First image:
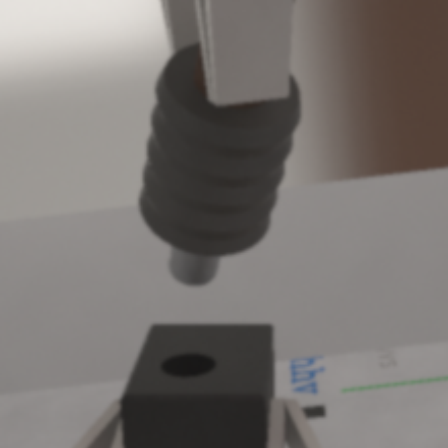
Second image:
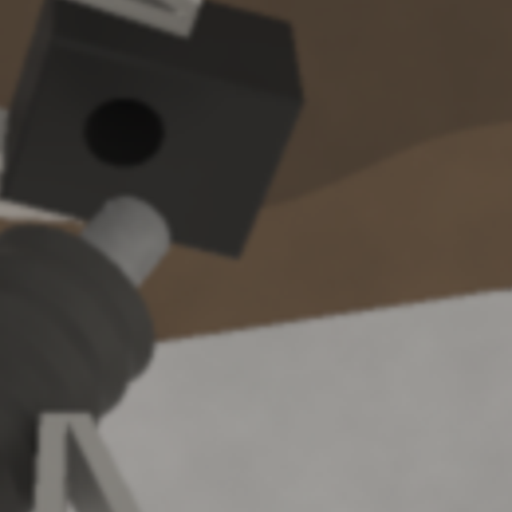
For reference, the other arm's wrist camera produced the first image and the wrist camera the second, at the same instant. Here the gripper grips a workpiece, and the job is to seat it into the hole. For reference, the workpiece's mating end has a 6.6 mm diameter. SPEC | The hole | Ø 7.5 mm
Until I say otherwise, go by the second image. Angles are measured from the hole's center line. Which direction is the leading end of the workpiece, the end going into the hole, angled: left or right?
right
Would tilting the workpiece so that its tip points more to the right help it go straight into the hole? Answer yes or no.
no
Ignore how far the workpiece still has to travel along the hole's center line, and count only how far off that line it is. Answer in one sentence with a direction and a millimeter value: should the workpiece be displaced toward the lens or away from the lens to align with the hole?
It should be displaced 1 mm toward the lens.
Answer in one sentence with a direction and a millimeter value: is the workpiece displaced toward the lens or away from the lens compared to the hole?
It is displaced 1 mm away from the lens.
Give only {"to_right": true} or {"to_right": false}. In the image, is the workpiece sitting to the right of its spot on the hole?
{"to_right": true}
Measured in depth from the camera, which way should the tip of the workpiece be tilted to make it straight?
Away from the camera
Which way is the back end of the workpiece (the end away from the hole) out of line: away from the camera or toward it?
Away from the camera
